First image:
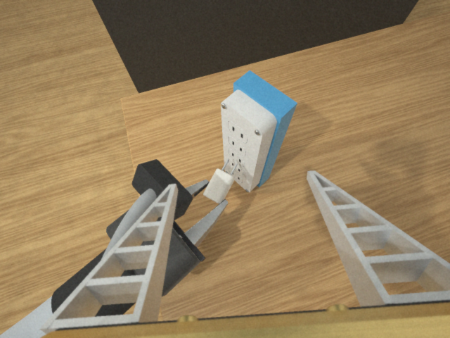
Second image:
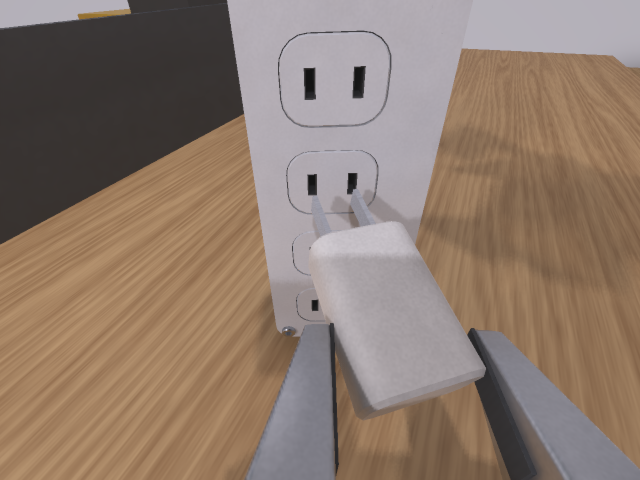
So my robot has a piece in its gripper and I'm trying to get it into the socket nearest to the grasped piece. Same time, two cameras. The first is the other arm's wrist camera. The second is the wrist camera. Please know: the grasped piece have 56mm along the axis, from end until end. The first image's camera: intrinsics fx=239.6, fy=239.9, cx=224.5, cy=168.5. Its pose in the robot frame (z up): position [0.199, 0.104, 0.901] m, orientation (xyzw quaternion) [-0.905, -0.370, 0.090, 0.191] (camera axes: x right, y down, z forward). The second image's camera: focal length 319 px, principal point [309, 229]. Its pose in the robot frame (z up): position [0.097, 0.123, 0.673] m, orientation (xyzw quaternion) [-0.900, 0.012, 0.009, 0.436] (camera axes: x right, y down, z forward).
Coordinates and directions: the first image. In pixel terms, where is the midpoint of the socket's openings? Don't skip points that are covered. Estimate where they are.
[236, 157]

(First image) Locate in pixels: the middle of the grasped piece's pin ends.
[232, 161]

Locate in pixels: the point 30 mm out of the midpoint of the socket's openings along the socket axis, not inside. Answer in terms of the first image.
[220, 172]

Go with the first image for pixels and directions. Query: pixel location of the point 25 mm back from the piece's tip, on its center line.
[223, 178]

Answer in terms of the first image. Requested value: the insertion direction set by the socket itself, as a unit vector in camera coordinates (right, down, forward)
[0.70, -0.65, 0.28]

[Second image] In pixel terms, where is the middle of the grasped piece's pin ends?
[333, 199]

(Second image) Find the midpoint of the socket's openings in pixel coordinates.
[332, 184]

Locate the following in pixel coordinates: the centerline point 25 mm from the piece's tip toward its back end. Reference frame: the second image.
[364, 268]

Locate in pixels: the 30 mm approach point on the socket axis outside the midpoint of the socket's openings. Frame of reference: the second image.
[340, 247]

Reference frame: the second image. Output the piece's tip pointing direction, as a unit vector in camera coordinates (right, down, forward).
[-0.27, -0.77, 0.58]

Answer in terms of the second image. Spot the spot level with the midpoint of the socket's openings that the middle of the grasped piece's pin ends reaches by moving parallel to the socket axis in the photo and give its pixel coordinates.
[332, 187]

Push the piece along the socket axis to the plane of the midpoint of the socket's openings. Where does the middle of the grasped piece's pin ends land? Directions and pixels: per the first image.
[236, 158]

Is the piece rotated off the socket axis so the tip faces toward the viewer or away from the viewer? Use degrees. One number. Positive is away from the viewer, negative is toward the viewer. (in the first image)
-10

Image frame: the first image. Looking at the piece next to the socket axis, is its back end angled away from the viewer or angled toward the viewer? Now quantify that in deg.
away, 10 deg

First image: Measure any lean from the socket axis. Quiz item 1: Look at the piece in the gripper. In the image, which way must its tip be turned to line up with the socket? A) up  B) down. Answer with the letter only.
B

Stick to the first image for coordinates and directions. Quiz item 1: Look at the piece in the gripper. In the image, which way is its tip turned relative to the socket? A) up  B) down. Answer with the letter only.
A

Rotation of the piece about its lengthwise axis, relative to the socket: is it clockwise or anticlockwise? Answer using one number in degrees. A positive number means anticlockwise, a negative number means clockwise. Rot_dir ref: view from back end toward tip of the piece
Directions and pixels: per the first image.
-2

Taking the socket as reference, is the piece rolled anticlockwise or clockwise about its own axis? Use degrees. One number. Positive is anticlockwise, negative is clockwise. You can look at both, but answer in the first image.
-2

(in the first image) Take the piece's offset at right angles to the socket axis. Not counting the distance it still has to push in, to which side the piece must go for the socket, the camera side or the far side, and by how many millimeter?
To the camera side, 0.9 mm.

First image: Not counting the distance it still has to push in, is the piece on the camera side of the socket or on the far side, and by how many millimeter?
On the far side, 0.9 mm.

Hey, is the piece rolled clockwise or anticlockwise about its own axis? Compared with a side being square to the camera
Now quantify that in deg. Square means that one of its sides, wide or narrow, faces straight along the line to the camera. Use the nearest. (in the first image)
Hard to tell from this view: somewhere between 19 deg clockwise and 24 deg anticlockwise. A closer look or another angle would help.

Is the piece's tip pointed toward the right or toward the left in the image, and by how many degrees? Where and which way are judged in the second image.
Toward the left, 12°

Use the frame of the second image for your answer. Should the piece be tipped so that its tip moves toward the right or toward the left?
Its tip should move toward the right.
